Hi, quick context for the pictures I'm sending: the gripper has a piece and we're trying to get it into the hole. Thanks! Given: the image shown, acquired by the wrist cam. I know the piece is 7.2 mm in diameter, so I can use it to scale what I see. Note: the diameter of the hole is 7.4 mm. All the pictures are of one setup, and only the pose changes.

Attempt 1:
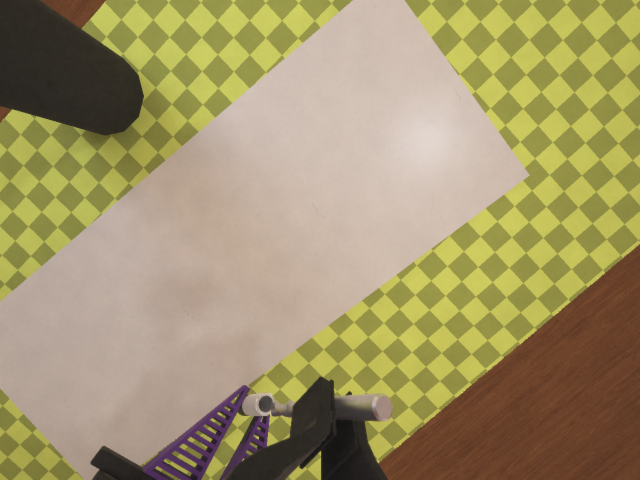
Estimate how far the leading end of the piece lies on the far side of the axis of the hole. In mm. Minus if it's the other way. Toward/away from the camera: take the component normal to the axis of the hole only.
3.8

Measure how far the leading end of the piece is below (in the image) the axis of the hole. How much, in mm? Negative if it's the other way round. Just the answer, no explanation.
2.1

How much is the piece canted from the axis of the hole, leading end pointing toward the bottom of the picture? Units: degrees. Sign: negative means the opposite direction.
0

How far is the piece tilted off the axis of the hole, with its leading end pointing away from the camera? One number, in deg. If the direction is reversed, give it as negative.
1

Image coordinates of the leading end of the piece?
(274, 408)

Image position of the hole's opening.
(265, 404)

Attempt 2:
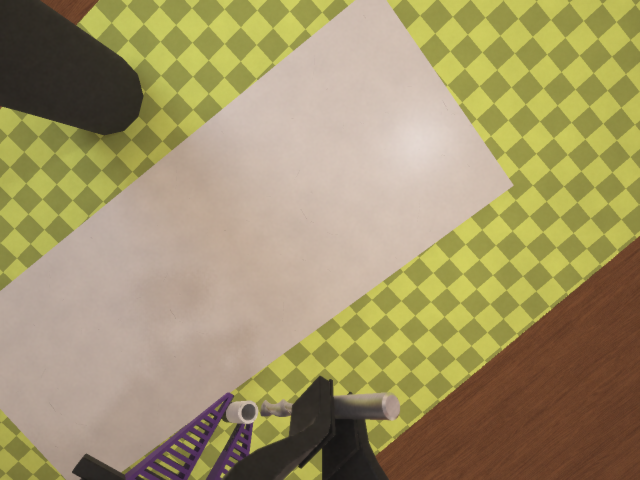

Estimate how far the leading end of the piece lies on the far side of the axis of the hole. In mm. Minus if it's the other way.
3.5

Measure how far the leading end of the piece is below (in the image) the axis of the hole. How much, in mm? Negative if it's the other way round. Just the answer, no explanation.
-1.6

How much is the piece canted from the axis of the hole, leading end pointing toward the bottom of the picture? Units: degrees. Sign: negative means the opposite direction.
0

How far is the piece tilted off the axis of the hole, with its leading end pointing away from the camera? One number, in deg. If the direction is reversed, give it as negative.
-4

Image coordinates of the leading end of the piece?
(263, 408)

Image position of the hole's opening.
(248, 412)

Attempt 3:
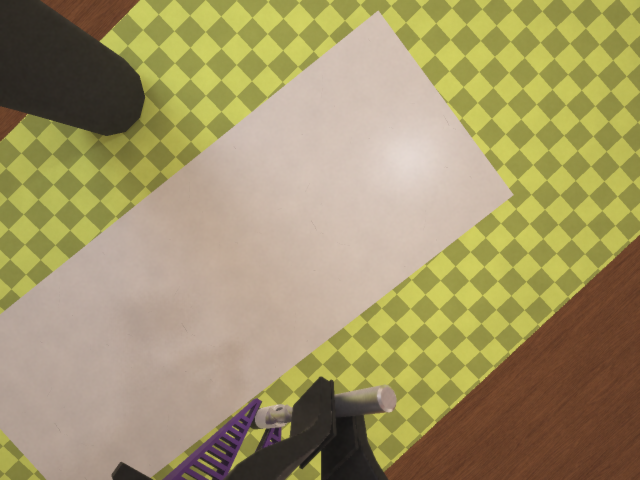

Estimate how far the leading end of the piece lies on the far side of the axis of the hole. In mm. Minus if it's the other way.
-9.3

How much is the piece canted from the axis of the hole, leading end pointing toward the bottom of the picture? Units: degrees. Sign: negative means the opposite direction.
0

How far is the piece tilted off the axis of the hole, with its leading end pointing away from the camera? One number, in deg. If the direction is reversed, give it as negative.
0

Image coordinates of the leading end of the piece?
(269, 416)

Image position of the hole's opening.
(280, 415)
